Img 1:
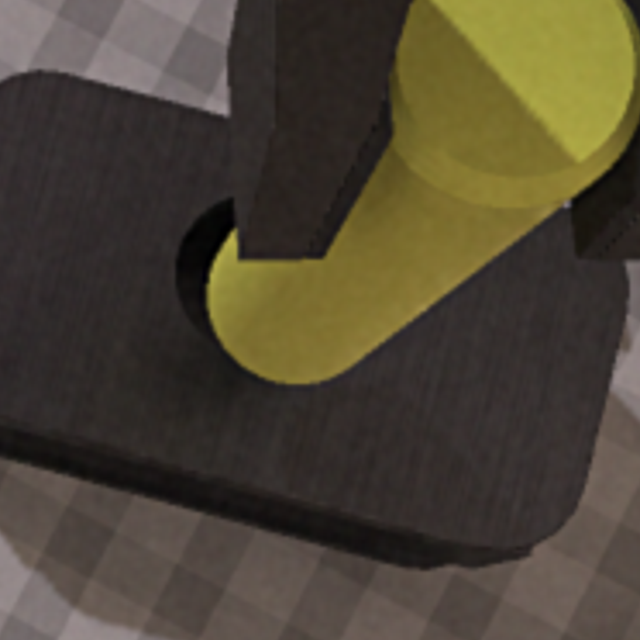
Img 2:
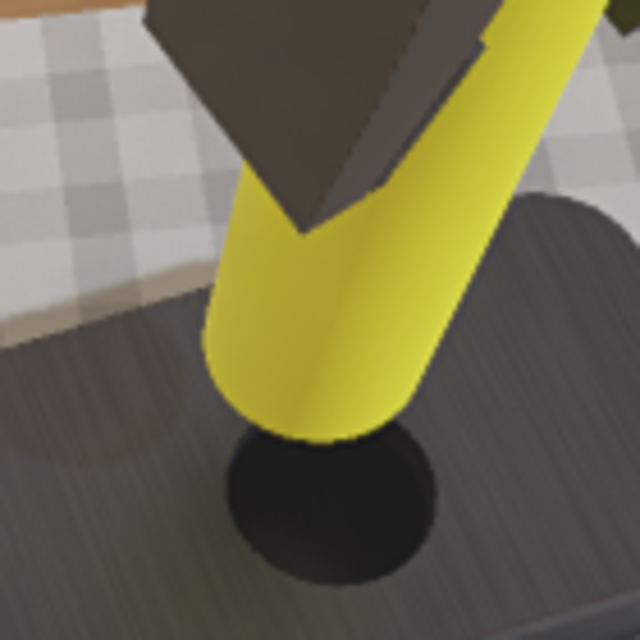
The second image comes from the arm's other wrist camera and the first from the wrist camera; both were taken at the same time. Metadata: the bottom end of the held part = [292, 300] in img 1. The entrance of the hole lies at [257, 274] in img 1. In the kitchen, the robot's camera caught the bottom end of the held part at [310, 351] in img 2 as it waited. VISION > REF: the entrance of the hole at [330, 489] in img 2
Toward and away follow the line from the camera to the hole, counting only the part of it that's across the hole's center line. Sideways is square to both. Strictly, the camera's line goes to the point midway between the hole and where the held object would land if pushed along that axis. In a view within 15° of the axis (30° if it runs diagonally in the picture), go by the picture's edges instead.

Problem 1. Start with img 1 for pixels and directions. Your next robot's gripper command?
Shift the held part 9.9 mm up in the image. Then push it straight in.
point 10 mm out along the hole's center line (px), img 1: [271, 256]
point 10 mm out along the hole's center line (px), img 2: [345, 456]
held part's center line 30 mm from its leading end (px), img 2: [359, 212]
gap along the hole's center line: 21.8 mm
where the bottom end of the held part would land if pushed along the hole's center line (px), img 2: [281, 430]
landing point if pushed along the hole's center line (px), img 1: [258, 336]
